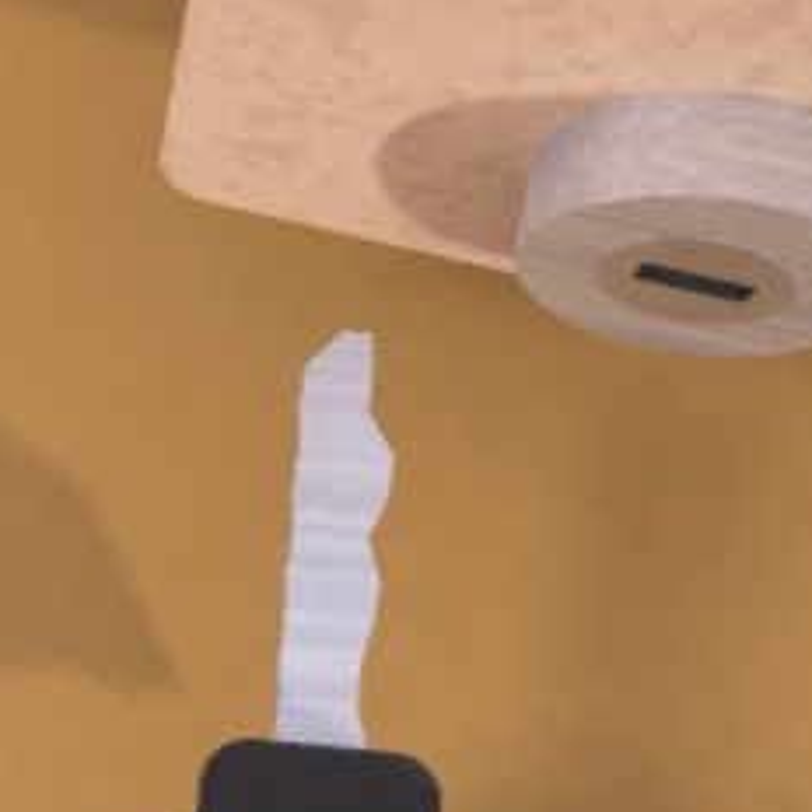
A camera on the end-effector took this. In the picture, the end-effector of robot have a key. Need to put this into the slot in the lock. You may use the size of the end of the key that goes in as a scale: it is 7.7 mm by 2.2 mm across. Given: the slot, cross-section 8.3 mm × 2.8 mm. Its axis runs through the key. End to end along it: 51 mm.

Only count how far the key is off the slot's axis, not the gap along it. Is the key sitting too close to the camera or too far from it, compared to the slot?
Too far
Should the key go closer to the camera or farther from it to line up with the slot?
Closer
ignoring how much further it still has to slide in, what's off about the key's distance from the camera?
it's too far
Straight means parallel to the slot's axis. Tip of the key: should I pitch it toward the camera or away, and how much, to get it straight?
Away, 9°
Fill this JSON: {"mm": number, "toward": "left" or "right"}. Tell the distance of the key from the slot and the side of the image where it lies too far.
{"mm": 23.7, "toward": "left"}
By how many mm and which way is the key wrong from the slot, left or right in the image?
23.7 mm left
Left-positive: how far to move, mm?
-23.7 mm
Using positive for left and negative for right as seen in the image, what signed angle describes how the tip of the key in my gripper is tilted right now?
7°
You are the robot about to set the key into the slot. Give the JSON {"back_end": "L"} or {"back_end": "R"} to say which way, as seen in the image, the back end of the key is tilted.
{"back_end": "R"}
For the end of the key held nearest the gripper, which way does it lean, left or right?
right
